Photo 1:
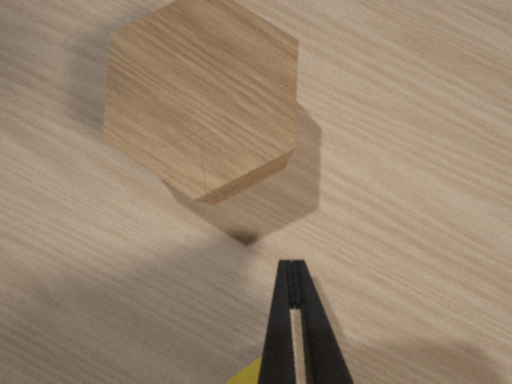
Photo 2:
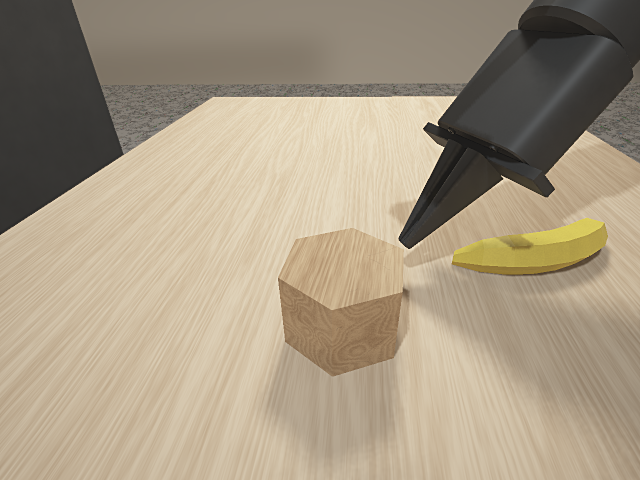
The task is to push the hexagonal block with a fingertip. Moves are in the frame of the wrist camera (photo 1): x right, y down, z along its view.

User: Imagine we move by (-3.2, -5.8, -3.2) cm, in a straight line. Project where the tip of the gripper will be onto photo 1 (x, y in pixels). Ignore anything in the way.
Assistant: (176, 61)

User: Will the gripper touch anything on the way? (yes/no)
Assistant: yes

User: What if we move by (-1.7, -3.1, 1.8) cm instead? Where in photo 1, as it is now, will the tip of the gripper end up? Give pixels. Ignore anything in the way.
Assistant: (243, 175)
